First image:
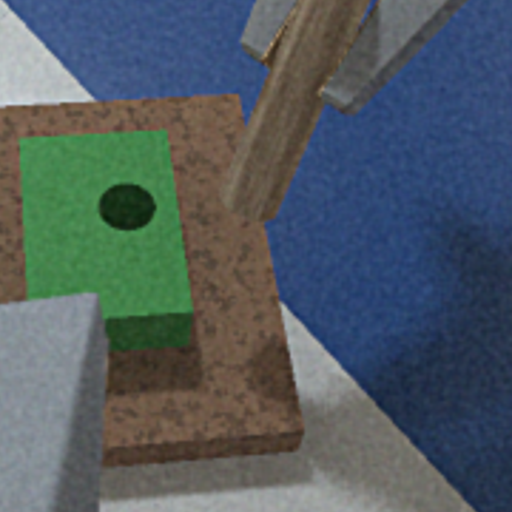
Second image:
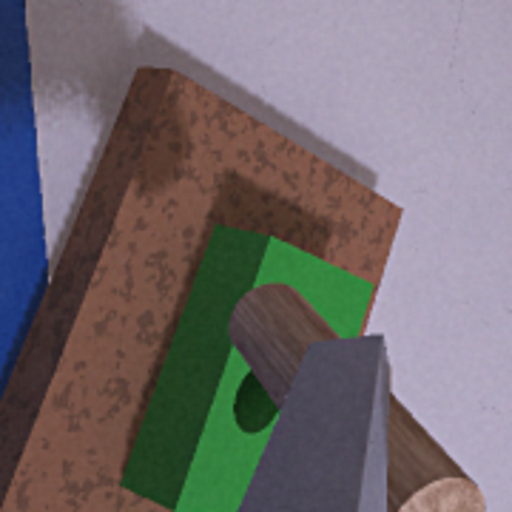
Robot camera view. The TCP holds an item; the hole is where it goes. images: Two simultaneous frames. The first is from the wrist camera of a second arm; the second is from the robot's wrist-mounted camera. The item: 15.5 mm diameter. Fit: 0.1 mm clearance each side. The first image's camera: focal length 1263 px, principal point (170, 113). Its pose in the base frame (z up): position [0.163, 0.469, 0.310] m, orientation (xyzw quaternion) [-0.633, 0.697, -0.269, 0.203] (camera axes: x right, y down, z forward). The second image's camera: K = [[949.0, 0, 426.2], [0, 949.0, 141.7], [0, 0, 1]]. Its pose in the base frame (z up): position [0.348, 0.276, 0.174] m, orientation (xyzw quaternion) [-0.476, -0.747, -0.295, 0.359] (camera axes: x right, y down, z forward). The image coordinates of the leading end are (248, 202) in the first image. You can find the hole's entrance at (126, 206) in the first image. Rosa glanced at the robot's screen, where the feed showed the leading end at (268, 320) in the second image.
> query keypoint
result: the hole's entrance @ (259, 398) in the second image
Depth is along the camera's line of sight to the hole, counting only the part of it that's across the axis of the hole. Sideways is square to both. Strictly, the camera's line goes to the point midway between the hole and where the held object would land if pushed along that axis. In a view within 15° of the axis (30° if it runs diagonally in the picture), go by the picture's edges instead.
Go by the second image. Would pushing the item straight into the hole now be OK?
No. Swing the item's rear end 19.2° toward the top of the picture and 18.4° to the far side, pivoting on its leading end. Shift the item 15 mm toward the bottom of the picture and 29 mm to the far side. Then guide it straight in.
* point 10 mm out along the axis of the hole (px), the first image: (128, 185)
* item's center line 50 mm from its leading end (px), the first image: (320, 31)
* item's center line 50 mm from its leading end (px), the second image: (387, 468)
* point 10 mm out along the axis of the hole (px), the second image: (293, 409)
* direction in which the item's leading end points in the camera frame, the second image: [-0.49, -0.28, 0.83]
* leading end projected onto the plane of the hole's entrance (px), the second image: (194, 299)
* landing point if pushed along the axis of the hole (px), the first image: (240, 247)
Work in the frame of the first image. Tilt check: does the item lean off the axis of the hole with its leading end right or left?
left
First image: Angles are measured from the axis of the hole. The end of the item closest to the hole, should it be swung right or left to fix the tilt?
It should be swung right.
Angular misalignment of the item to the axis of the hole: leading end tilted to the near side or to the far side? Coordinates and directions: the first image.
near side
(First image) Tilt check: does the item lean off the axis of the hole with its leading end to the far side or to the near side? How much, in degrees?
near side, 23.1°
